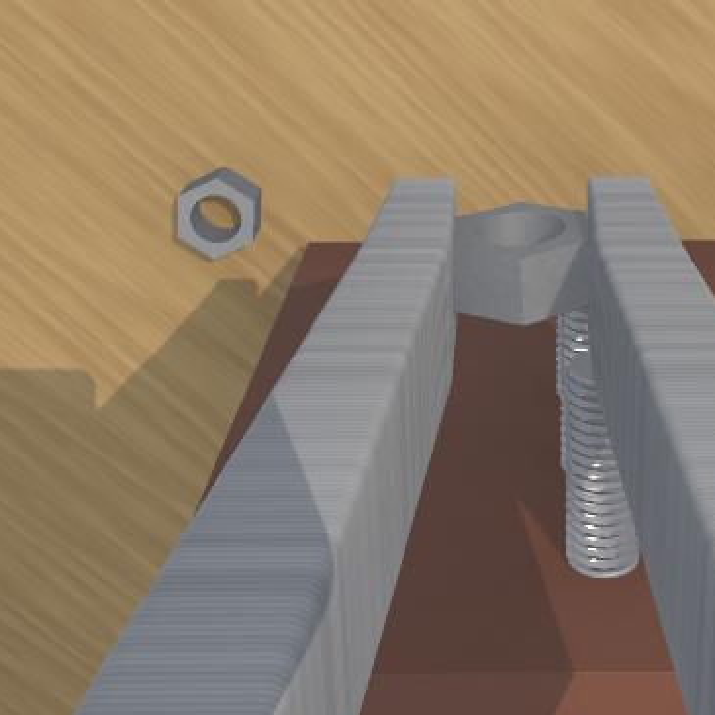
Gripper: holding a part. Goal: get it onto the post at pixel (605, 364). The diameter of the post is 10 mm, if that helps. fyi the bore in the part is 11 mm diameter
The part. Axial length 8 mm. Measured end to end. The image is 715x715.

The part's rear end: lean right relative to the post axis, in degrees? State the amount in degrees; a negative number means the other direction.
-3

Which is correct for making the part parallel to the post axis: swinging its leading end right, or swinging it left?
left

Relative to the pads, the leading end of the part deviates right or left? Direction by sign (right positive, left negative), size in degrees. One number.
+3

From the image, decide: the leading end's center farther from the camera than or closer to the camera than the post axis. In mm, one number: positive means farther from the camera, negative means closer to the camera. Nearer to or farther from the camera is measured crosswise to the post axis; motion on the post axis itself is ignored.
-5.9

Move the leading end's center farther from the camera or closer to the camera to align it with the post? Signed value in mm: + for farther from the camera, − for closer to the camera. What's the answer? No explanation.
+5.9

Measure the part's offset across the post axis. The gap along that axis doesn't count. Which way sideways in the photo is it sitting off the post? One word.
left

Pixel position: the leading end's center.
x=523, y=294

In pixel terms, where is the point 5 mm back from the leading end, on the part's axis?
x=521, y=255

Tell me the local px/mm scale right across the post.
7.8

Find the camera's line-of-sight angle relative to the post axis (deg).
63

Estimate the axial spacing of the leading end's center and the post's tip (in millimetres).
12.2

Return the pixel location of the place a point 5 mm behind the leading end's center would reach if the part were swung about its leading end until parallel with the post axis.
x=523, y=255

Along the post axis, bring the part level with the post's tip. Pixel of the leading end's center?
x=524, y=385

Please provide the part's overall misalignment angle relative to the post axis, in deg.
3
